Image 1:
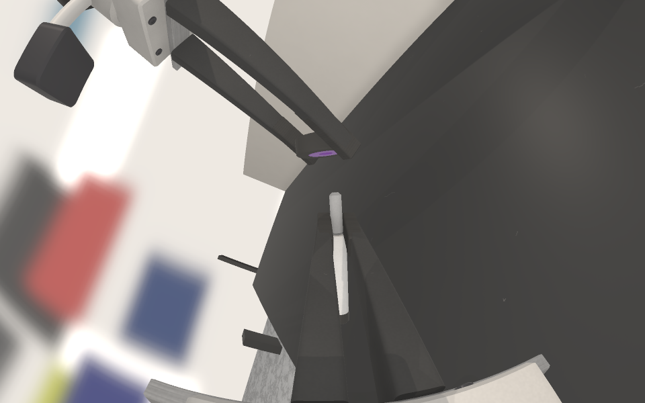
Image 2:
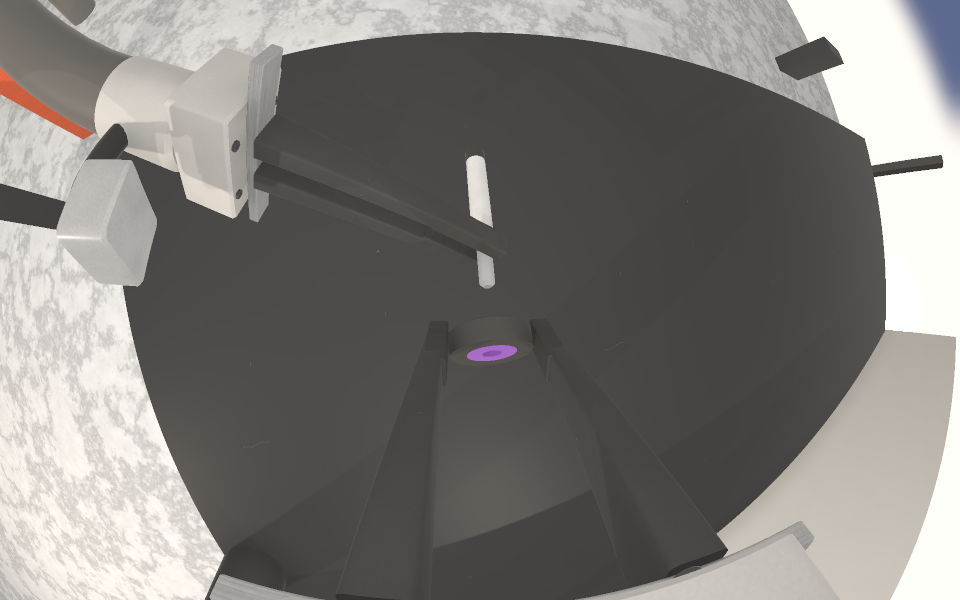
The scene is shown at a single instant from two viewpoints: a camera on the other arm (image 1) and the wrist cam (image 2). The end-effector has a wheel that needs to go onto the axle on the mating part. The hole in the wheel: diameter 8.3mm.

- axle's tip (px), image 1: (335, 192)
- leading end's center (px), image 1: (325, 153)
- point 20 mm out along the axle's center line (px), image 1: (333, 160)
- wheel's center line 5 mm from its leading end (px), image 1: (324, 145)
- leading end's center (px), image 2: (489, 331)
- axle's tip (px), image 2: (487, 286)
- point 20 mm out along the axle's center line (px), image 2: (491, 327)
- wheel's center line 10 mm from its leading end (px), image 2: (492, 353)
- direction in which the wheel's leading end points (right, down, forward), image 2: [-0.11, -0.90, 0.42]
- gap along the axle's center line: 23.9 mm
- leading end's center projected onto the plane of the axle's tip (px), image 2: (484, 281)
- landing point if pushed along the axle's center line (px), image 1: (328, 193)
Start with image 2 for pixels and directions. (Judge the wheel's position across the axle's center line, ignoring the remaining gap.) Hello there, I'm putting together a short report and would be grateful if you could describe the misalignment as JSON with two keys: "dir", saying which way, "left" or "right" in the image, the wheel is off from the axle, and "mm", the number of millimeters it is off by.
{"dir": "left", "mm": 1.1}
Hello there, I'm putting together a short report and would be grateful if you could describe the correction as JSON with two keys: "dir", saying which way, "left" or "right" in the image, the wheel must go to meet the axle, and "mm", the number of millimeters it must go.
{"dir": "right", "mm": 1.1}
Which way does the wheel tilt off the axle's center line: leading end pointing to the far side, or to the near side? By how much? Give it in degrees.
far side, 2.0 degrees
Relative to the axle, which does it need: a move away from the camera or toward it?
away
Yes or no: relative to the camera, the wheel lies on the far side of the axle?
No
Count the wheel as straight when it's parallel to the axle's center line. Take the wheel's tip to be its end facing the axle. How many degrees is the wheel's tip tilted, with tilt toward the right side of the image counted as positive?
-2.5°
